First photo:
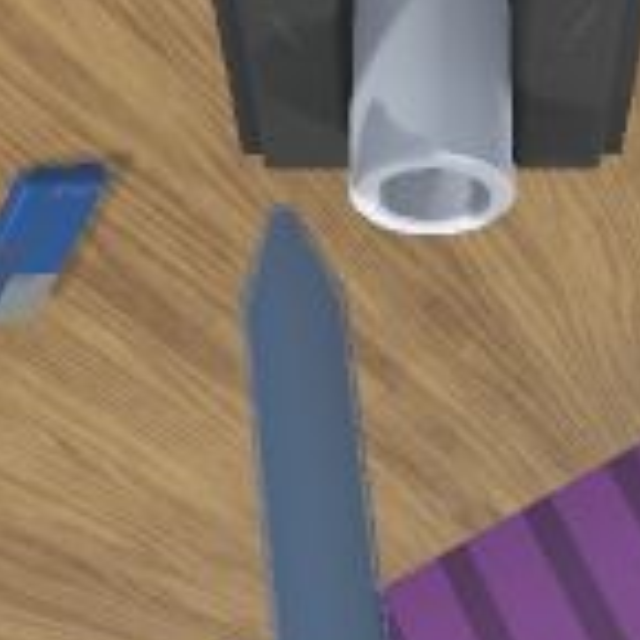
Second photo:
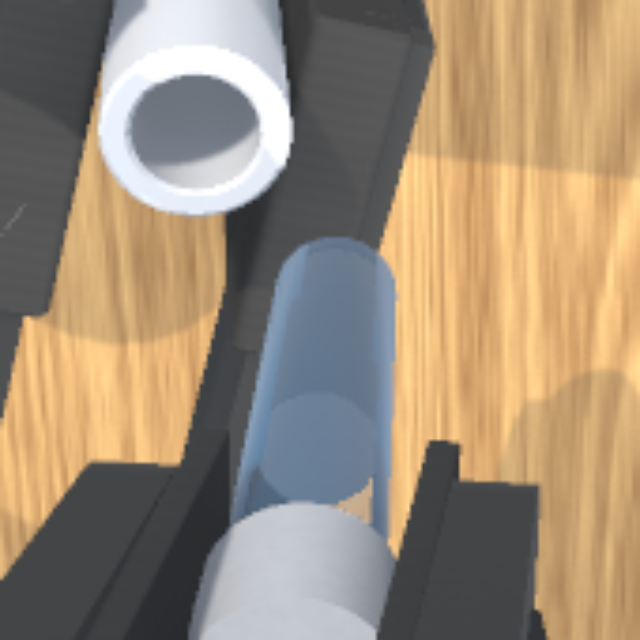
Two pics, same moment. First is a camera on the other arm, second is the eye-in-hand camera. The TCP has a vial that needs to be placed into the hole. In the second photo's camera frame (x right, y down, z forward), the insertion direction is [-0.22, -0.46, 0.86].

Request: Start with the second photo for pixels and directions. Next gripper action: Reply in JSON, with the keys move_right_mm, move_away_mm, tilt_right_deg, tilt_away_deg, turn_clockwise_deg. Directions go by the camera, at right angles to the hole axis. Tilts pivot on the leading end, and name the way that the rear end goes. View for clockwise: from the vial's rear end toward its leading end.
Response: {"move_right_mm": -9.5, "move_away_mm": -9.0, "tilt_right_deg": 5, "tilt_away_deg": 10, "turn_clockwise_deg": 0}
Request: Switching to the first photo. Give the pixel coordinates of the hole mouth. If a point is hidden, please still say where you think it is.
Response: [431, 198]
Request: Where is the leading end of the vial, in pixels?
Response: [282, 206]
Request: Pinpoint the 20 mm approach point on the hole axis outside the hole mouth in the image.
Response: [431, 426]
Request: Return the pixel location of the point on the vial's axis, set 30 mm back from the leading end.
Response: [324, 593]
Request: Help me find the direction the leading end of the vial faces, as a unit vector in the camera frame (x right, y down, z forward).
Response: [-0.13, -0.93, 0.35]
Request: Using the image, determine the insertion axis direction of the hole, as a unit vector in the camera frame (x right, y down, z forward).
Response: [0.00, -0.87, 0.49]
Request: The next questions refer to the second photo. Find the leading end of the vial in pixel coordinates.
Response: [339, 260]
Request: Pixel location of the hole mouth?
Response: [196, 135]
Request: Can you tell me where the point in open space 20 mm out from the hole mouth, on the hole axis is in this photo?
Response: [198, 265]
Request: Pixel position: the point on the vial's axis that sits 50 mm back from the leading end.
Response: [306, 559]
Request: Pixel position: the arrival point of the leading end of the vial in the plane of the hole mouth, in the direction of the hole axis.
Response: [336, 234]
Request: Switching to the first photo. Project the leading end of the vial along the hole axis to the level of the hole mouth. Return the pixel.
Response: [284, 162]
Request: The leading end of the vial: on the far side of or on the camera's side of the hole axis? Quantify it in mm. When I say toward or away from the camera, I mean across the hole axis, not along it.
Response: Camera's side, 5.3 mm
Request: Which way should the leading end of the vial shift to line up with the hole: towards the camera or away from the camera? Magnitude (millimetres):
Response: Away, 5.3 mm
